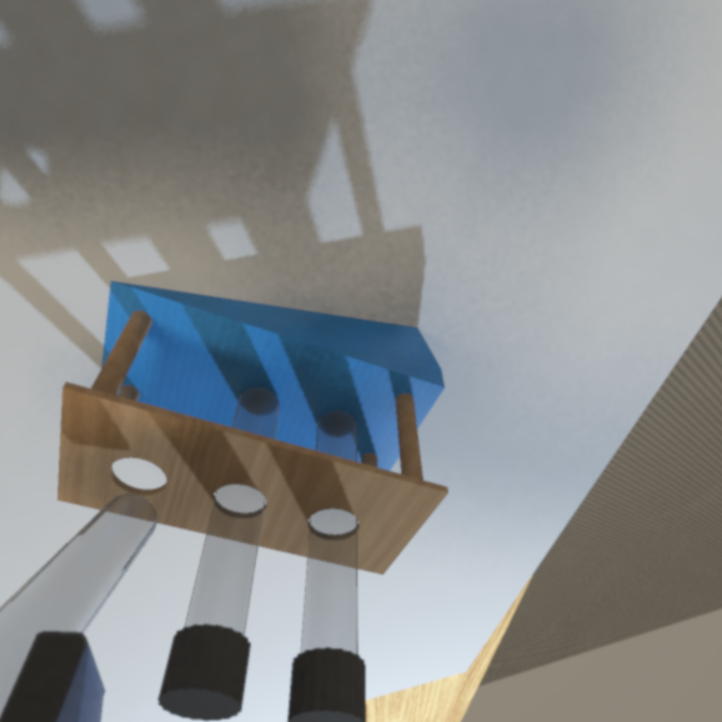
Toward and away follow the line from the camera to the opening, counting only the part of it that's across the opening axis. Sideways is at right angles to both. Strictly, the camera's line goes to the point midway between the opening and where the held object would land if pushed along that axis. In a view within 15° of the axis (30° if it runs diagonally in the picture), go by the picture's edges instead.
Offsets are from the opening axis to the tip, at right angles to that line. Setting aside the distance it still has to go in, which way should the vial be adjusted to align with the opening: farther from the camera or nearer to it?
Nearer

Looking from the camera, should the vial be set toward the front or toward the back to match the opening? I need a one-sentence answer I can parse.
It should be set toward the front.

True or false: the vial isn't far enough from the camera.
False

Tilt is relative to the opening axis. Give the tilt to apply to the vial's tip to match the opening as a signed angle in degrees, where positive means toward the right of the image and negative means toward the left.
-9°

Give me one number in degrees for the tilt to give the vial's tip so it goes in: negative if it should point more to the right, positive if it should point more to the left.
+9°

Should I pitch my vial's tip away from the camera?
No.

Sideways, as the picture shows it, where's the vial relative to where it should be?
Too far right

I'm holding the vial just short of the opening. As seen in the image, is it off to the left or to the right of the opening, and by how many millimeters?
To the right, 2 mm

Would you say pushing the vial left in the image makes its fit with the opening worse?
No
